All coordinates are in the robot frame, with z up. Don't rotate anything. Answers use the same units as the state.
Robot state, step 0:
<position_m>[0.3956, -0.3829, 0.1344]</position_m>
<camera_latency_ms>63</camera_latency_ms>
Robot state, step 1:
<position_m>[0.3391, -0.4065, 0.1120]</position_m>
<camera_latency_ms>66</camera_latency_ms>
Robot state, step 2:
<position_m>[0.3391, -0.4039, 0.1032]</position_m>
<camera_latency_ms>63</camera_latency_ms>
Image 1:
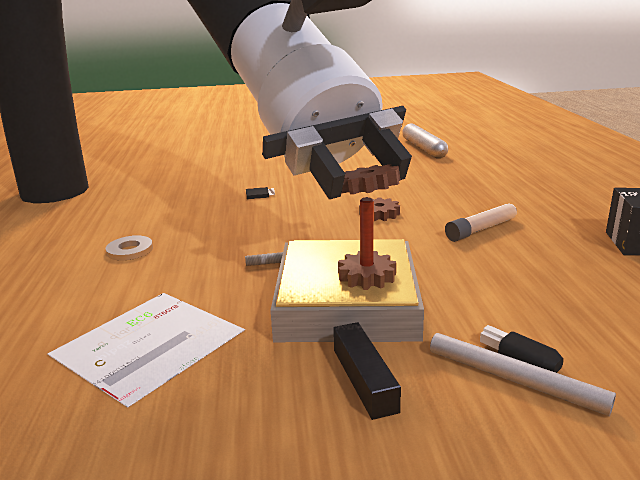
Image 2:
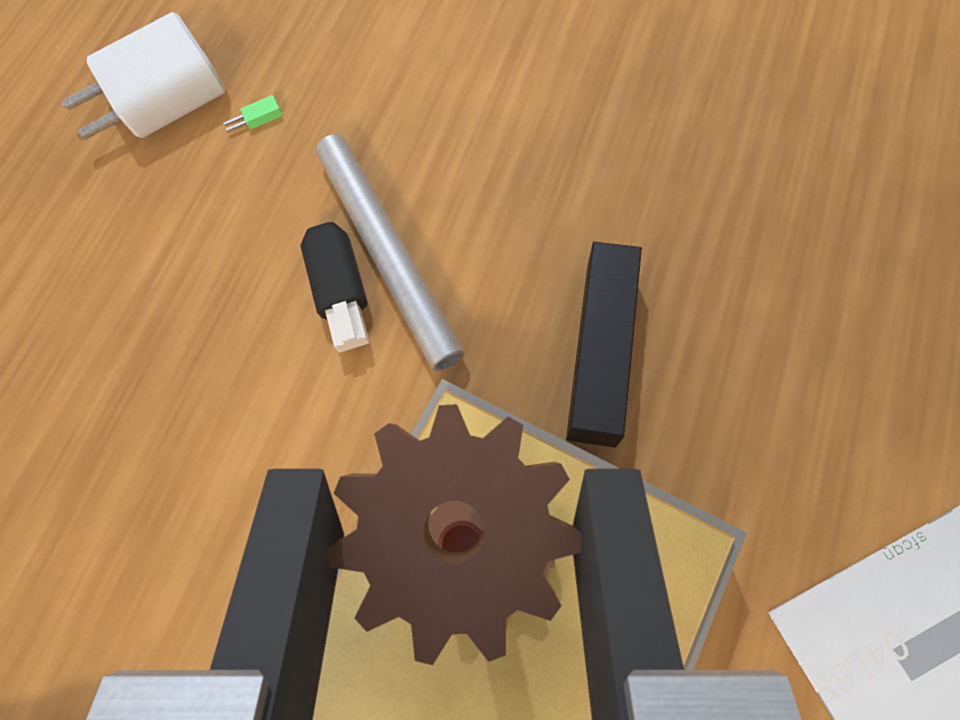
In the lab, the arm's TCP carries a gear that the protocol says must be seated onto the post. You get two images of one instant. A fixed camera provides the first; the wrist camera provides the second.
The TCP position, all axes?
[0.3391, -0.4039, 0.1032]
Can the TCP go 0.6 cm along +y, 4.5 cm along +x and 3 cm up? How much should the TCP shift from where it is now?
[0.0450, 0.0060, 0.0300]
